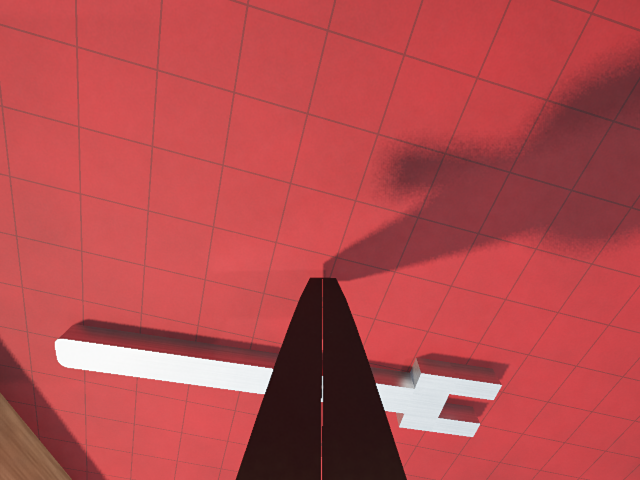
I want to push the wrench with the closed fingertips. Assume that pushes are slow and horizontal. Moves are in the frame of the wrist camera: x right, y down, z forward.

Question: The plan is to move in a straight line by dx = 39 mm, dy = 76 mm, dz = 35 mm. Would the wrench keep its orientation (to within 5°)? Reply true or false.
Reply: false

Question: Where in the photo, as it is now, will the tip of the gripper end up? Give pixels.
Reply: [398, 423]

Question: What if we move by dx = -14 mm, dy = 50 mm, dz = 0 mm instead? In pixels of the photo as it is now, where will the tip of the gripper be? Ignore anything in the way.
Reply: [289, 405]

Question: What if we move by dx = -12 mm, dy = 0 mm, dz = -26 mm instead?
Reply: [287, 294]
